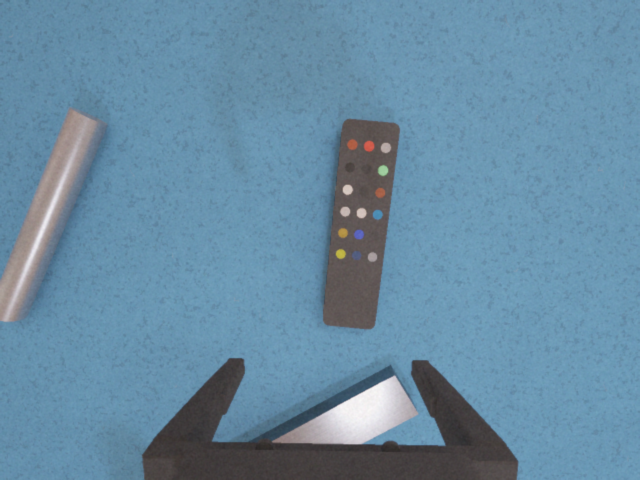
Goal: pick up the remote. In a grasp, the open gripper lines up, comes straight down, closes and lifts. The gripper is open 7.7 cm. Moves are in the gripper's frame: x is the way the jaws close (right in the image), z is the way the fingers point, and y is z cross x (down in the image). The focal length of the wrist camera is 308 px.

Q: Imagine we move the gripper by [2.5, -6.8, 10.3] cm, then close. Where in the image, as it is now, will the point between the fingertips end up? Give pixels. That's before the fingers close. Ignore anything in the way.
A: [360, 209]

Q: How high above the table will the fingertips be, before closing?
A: 0.9 cm

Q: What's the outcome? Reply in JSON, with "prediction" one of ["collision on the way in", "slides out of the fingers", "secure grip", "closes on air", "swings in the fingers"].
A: {"prediction": "secure grip"}

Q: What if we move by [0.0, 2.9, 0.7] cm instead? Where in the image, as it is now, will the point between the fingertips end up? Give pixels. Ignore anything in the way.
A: [326, 412]

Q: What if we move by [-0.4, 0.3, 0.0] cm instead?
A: [318, 372]

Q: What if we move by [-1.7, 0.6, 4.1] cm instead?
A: [299, 338]

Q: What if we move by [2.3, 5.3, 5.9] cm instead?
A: [361, 392]

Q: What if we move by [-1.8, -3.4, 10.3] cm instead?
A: [303, 253]

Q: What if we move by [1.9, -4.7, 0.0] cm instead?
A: [369, 268]
